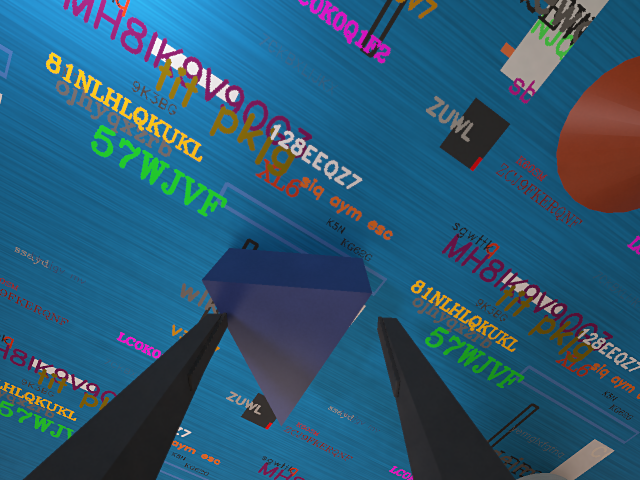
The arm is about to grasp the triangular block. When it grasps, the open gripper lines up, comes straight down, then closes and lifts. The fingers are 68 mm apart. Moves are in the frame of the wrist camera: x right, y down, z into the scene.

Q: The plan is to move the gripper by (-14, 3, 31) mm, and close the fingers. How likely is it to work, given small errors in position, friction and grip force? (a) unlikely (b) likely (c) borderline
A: c
